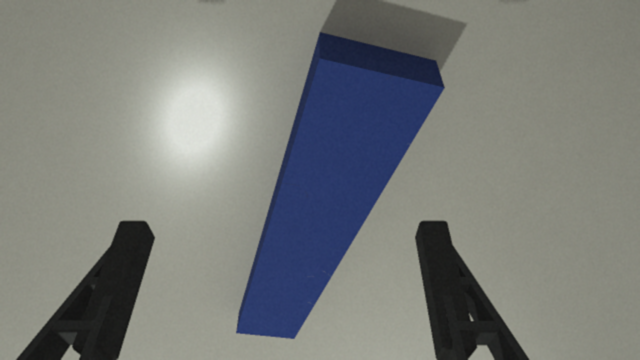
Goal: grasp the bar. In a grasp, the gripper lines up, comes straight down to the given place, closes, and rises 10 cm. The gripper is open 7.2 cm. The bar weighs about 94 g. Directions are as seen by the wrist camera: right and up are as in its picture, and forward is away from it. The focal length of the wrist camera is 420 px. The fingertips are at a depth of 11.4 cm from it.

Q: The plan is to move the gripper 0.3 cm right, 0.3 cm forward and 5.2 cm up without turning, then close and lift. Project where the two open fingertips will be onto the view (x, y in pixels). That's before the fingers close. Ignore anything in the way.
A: (167, 40) and (425, 39)

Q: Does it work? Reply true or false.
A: false
